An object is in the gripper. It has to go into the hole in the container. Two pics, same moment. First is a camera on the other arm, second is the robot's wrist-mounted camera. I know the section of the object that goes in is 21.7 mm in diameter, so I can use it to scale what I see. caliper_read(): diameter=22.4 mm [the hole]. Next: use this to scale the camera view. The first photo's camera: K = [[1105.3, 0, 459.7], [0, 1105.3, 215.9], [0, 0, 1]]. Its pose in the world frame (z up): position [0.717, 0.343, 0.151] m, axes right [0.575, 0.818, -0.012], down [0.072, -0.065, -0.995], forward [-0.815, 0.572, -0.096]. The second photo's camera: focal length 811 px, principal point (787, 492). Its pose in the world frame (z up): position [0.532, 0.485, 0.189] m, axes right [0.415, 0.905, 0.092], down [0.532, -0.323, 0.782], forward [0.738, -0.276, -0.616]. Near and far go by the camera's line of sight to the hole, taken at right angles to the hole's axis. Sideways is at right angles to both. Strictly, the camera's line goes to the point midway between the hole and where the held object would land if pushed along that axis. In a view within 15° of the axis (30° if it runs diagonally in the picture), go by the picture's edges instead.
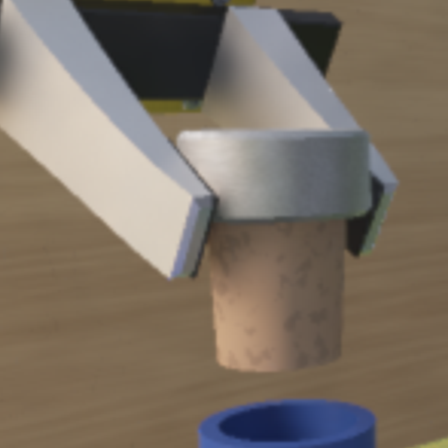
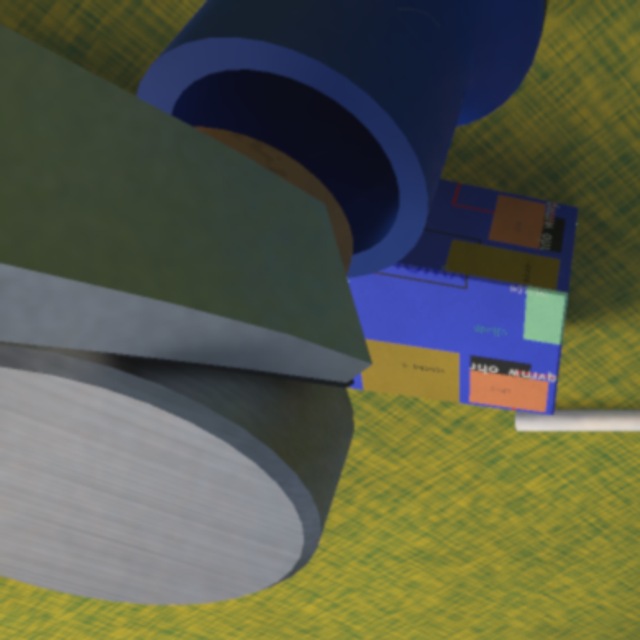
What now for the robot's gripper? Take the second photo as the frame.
Shift the object 1.3 mm to the right. Then slide it straight in.
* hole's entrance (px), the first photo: (288, 421)
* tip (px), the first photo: (280, 357)
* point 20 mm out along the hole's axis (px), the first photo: (285, 300)
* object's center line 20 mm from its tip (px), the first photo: (277, 234)
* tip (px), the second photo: (246, 220)
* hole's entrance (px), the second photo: (290, 172)
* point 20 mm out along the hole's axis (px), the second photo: (230, 285)
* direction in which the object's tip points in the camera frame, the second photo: [-0.09, -0.78, 0.62]
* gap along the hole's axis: 10.6 mm
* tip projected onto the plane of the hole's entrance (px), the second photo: (277, 165)
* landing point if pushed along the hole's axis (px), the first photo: (282, 420)
